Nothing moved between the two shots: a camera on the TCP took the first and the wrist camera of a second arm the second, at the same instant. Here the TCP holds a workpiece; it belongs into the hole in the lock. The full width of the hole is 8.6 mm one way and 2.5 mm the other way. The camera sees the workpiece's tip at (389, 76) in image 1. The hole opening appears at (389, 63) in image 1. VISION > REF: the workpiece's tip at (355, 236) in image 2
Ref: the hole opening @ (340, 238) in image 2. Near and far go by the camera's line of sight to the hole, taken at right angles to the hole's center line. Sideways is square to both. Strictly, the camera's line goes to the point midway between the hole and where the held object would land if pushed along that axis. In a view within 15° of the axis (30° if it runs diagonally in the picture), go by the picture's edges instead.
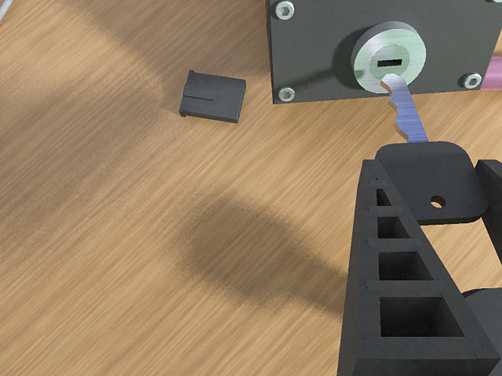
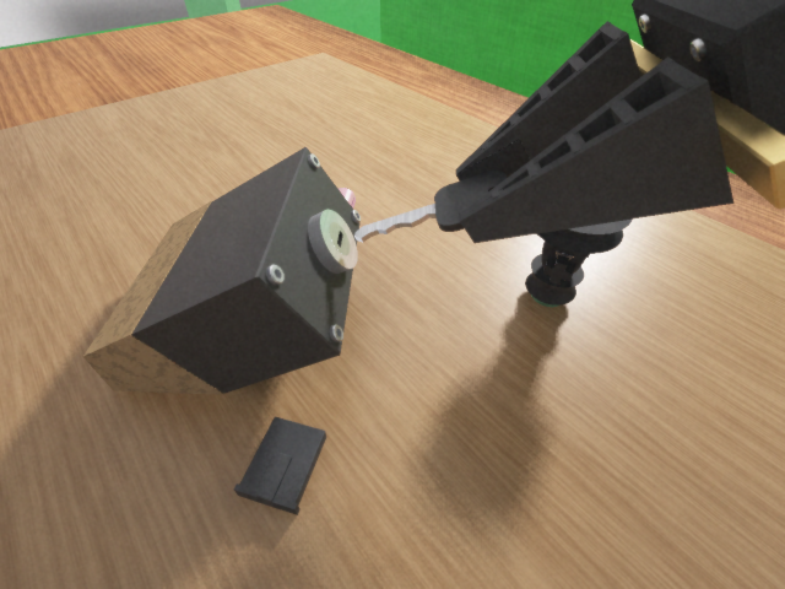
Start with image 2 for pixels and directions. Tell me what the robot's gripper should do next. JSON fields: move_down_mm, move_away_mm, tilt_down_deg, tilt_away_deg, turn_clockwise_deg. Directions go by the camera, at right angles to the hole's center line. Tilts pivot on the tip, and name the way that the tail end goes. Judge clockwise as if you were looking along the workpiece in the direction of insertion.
{"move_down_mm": -1.8, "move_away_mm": 0.7, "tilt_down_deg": -7, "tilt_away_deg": -5, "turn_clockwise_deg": -2}
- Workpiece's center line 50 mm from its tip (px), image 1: (431, 191)
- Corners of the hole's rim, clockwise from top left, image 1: (377, 60), (402, 58), (401, 65), (376, 67)
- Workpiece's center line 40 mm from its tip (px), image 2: (455, 205)
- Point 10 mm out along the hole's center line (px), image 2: (361, 229)
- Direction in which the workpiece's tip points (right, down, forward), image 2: [-0.93, 0.25, 0.28]
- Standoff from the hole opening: 7.0 mm
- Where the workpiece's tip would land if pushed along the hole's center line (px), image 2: (341, 243)
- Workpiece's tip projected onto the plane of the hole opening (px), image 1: (384, 66)
